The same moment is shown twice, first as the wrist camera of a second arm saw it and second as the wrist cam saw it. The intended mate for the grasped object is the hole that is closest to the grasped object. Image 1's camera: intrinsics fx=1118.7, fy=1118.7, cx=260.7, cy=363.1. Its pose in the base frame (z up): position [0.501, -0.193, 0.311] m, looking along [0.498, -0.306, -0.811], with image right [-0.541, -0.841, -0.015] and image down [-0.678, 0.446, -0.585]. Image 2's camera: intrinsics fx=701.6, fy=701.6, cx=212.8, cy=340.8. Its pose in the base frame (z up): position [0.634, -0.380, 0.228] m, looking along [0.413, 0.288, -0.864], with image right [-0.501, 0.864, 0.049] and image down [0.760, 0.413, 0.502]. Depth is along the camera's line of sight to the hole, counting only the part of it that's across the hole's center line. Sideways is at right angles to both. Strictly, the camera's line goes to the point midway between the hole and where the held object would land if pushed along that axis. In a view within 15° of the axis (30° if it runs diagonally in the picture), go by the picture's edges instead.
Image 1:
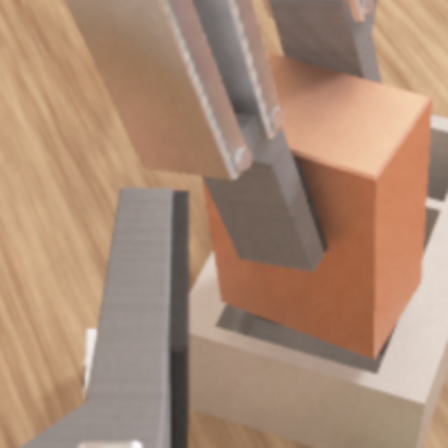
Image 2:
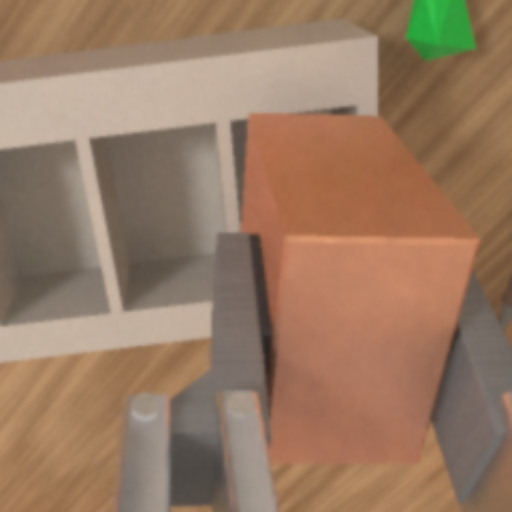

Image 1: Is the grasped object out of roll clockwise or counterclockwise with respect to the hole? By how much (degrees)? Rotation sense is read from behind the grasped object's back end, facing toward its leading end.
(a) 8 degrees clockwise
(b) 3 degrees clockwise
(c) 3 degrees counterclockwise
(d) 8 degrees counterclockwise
a
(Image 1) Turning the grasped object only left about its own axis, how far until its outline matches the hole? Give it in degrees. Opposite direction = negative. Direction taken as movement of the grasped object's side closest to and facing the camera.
-8
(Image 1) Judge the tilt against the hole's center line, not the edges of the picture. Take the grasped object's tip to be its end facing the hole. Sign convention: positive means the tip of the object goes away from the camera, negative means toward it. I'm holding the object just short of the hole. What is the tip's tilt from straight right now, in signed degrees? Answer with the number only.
-2
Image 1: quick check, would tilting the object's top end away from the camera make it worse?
yes
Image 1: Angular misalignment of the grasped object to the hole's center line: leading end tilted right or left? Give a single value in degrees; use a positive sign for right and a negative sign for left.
3
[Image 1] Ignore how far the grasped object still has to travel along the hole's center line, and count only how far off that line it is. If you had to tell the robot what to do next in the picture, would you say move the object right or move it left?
I'd say move it left.
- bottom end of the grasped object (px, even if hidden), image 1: (321, 293)
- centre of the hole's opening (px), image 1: (313, 309)
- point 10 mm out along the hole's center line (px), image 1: (313, 288)
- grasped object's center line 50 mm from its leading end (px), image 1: (315, 168)
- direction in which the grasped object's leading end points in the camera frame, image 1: [0.07, 0.61, 0.79]
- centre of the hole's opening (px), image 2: (298, 207)
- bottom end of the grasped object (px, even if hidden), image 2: (303, 209)
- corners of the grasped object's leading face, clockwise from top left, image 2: (251, 114), (376, 118), (347, 290), (239, 289)
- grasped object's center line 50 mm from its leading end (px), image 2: (339, 307)
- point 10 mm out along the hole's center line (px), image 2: (304, 220)
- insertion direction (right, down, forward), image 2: [-0.05, -0.50, 0.86]
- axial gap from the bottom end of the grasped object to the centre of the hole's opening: 8.5 mm
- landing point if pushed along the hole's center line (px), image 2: (298, 199)
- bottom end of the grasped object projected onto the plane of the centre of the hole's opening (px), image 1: (320, 311)
